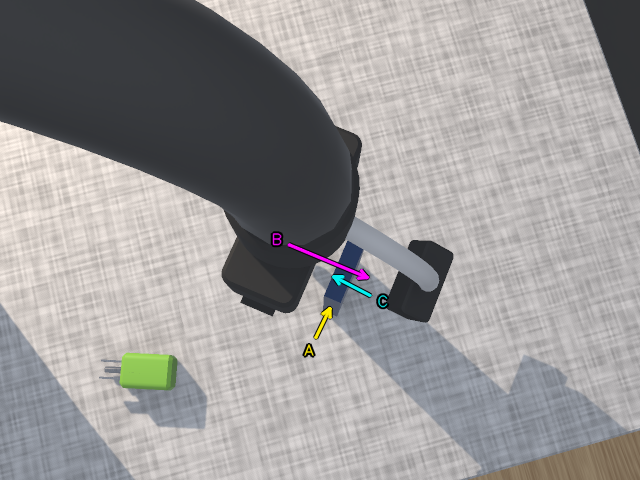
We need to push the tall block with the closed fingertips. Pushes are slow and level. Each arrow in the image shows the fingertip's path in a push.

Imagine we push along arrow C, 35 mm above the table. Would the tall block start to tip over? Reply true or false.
true
